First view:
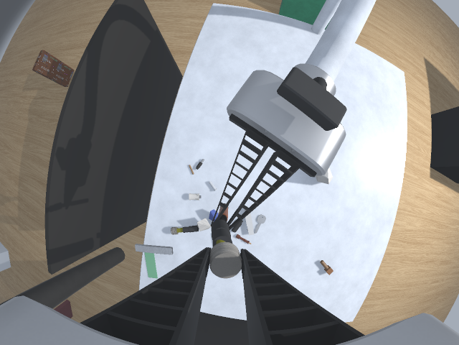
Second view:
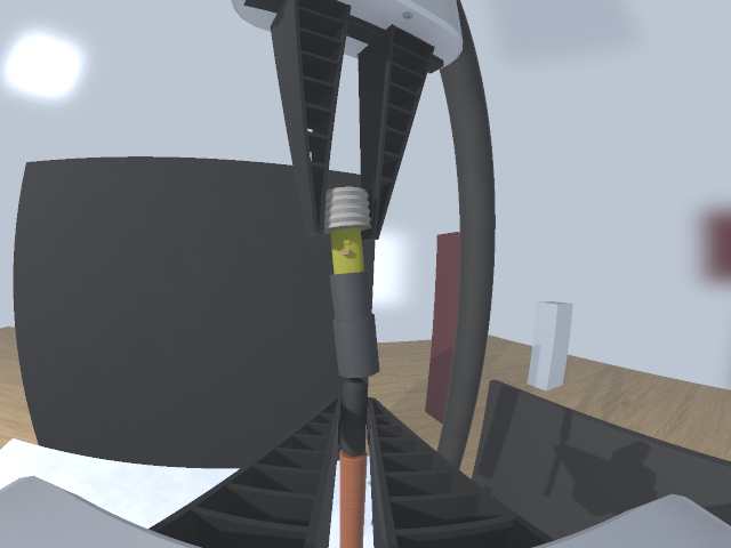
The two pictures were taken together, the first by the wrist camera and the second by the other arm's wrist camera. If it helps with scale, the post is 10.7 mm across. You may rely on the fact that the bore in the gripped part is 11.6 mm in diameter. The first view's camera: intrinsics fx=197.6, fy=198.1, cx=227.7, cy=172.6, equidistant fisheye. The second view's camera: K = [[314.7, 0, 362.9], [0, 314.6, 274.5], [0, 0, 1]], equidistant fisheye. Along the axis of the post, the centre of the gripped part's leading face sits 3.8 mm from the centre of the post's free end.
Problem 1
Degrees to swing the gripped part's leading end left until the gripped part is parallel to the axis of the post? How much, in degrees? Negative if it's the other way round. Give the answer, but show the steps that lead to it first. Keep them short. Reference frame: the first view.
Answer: Leading end at (219, 227)
50 mm back along its center line: (223, 249)
If it were straight, that would be at (216, 244)
The difference has a component of 7.2 px right
At about 1.28 px/mm, that's 7.2 / 1.28 = 5.6 mm
Its rear end leans asin(5.6 / 50) = 6° that way, so its leading end points left
Answer: -6
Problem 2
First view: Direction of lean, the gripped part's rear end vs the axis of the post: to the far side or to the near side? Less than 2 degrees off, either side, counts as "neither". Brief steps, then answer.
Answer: Leading end at (219, 227)
50 mm back along its center line: (223, 249)
If it were straight, that would be at (216, 244)
The difference has a component of 3.4 px to the far side
At about 1.17 px/mm, that's 3.4 / 1.17 = 2.9 mm
Its rear end leans asin(2.9 / 50) = 3° that way, so its leading end points to the near side
Answer: far side
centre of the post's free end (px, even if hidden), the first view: (221, 226)
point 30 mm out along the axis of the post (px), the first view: (220, 235)
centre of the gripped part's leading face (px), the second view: (359, 371)
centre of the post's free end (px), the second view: (355, 380)
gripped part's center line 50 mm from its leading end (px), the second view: (347, 254)
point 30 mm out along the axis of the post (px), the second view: (357, 311)
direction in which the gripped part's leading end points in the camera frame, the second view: [0.10, 1.00, 0.00]
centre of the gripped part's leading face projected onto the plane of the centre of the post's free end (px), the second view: (359, 380)
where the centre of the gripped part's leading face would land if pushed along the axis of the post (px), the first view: (219, 226)
